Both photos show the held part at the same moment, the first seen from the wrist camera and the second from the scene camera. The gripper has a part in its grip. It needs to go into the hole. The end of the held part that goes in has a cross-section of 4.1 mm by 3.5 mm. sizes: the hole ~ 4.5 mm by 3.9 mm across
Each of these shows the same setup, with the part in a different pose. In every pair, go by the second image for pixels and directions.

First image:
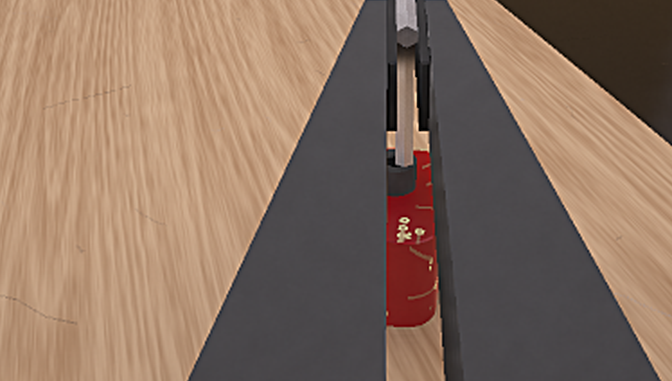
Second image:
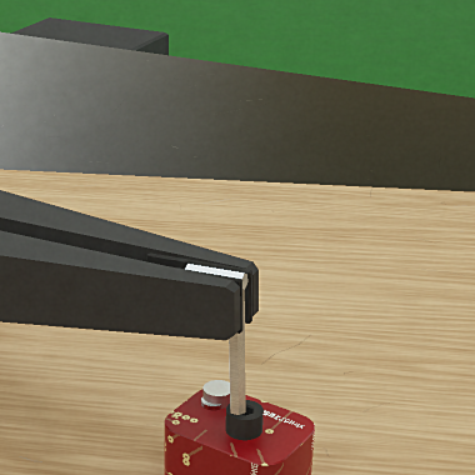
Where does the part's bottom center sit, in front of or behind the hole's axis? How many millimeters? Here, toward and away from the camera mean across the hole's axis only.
in front, 1.3 mm

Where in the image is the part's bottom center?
(237, 411)

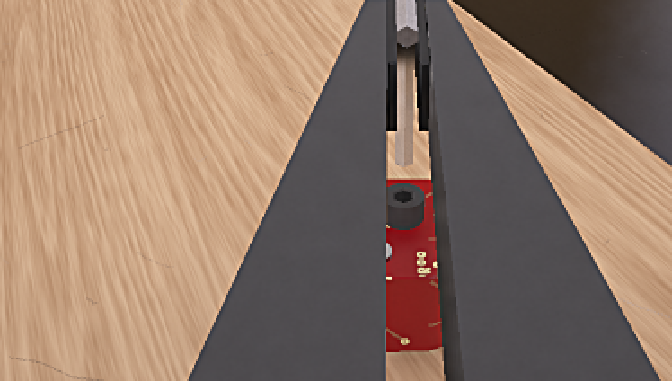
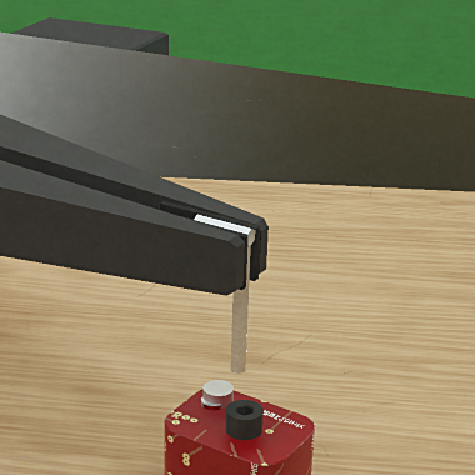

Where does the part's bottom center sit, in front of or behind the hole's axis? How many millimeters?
behind, 1.2 mm

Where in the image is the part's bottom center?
(238, 370)

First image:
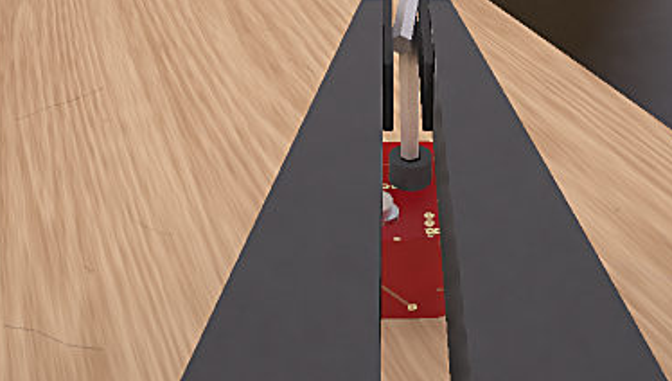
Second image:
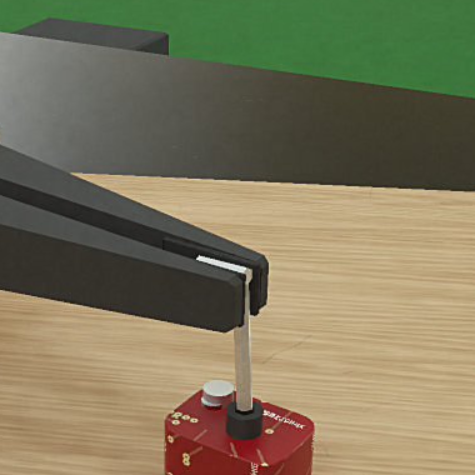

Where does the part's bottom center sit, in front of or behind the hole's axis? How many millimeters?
behind, 0.2 mm

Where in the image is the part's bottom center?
(244, 408)

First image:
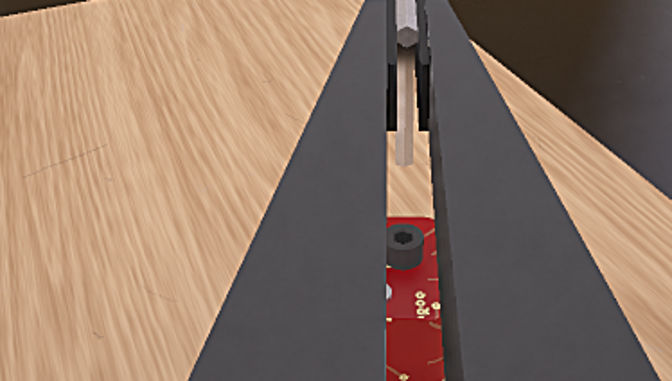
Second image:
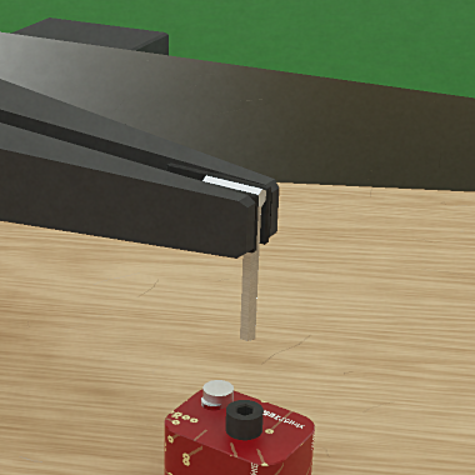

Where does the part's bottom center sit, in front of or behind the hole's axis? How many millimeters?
0.0 mm

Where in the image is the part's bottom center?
(247, 337)
